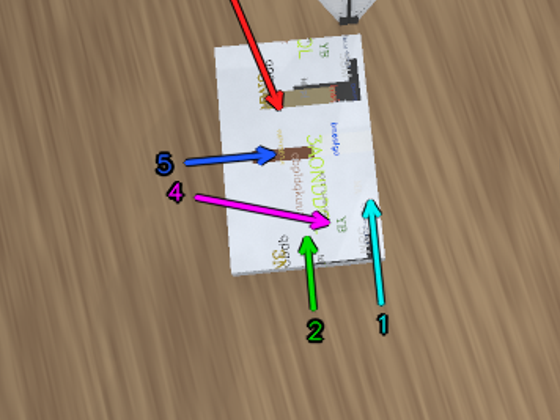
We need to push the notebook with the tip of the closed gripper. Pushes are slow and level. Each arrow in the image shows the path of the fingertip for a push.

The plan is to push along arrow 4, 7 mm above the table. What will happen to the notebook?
It slides, and turns counterclockwise by about 40° (seen from above).
